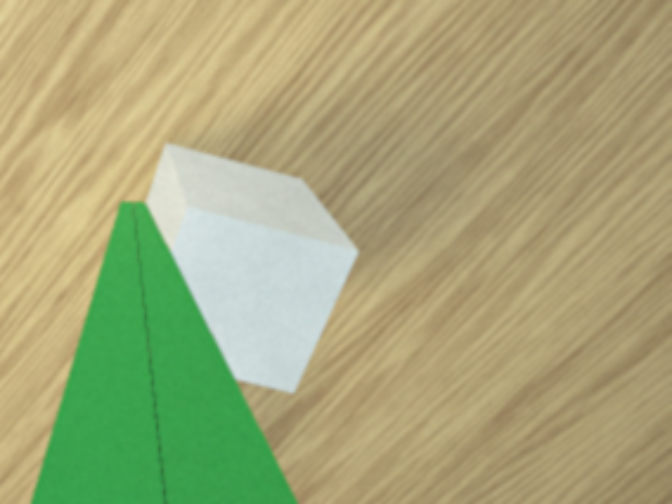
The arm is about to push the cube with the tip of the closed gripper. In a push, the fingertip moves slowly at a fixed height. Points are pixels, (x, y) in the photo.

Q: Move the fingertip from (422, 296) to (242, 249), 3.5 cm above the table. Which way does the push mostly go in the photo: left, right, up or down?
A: left

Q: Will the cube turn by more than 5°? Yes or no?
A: Yes
